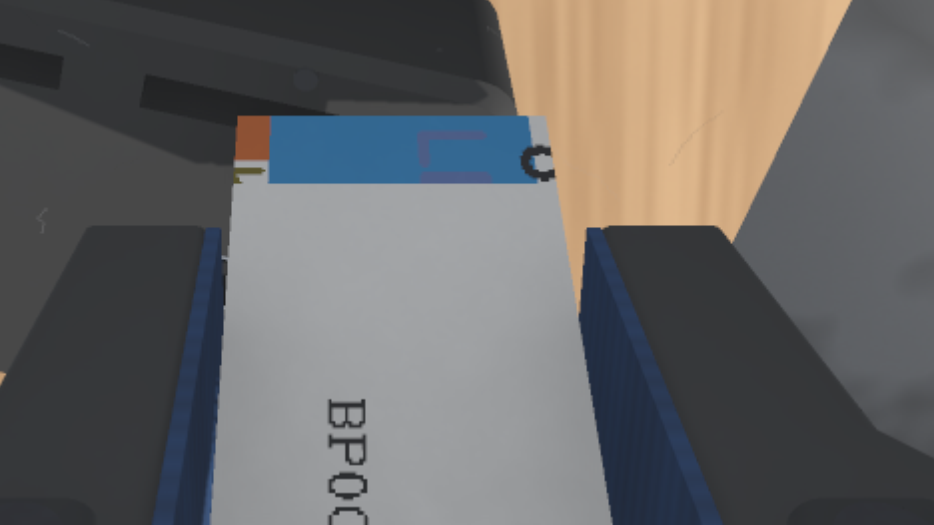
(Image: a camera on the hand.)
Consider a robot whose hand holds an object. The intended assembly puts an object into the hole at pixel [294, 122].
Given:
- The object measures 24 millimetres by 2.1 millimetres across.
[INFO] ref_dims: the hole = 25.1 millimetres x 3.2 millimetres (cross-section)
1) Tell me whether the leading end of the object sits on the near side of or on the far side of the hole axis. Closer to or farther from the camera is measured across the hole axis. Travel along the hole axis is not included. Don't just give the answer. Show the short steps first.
Leading end at (391, 122), hole at (294, 122)
Gap along the axis ≈ 2.6 mm
Pushed straight in, it lands at (390, 104)
Its miss has a component of 22.4 px to the near side
Scale that way ≈ 10.4 px/mm
Offset = 22.4 / 10.4 = 2.2 mm
So: near side

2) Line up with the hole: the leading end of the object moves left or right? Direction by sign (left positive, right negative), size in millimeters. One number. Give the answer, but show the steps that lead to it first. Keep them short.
Leading end at (391, 122), hole at (294, 122)
Gap along the axis ≈ 2.6 mm
Pushed straight in, it lands at (390, 104)
Its miss has a component of 95.6 px right
Scale that way ≈ 12.32 px/mm
Offset = 95.6 / 12.32 = 7.8 mm
So: +7.8

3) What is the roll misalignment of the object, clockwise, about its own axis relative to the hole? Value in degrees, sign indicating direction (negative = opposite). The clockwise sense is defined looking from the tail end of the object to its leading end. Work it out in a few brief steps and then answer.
Across its leading end, its midline runs from (238, 122) to (543, 122)
Matched to the hole, that would run from (240, 101) to (535, 142)
So it's rolled about 13° counterclockwise
So: -13

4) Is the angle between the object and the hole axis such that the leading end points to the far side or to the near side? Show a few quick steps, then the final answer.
If it were straight, the object would be seen about 33° from end-on
It's seen about 52° from end-on
Its tail end leans 52 - 33 = 19° to the far side, so its leading end points to the near side
So: near side

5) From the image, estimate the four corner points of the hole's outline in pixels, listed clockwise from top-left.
(145, 74), (448, 138), (437, 169), (139, 107)

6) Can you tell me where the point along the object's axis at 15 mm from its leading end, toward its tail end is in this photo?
(399, 292)

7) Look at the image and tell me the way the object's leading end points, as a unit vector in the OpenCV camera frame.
[0.00, -0.71, 0.70]

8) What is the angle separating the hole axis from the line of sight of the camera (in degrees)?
34

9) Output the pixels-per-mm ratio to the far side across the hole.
10.3

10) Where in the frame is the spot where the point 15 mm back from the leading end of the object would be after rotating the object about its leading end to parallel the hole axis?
(394, 245)
